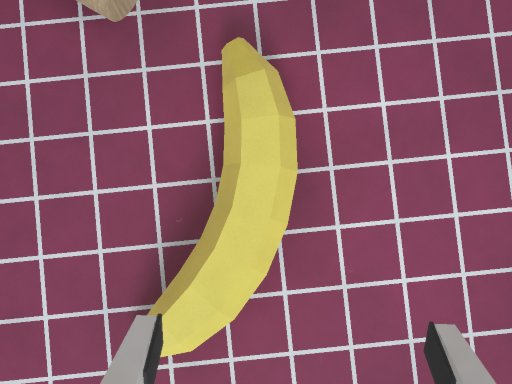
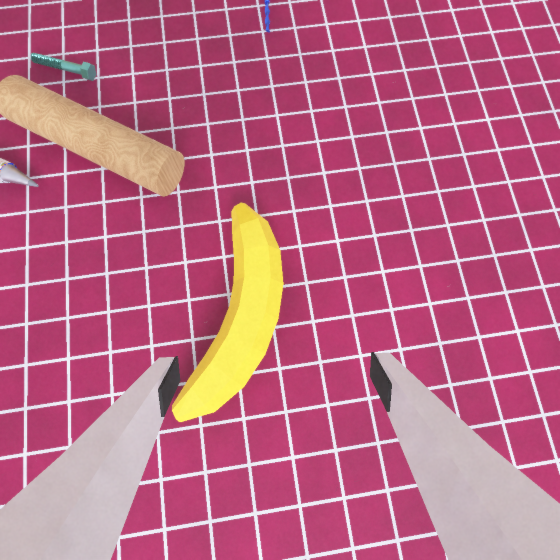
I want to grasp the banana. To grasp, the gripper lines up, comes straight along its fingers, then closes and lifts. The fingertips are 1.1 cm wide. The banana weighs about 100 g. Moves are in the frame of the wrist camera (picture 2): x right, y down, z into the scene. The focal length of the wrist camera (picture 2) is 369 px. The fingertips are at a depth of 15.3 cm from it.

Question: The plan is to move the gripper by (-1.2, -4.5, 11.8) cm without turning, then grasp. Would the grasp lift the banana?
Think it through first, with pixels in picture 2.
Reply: Open fingertips: (206, 267) and (314, 265)
Their height above the table: 1.3 cm
Way in: clear.
The fingers overlap it by 2.4 cm from their tips.
Width at the pads: 3.4 cm
Once gripped, the pads press on it head-on.
Weight: about 100 g
Center of mass: (242, 310)
The pads can hold that.
Answer: Yes

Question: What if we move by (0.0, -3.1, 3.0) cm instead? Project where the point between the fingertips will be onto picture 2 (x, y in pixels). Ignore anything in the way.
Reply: (276, 290)

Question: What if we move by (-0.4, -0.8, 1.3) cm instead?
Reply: (266, 342)
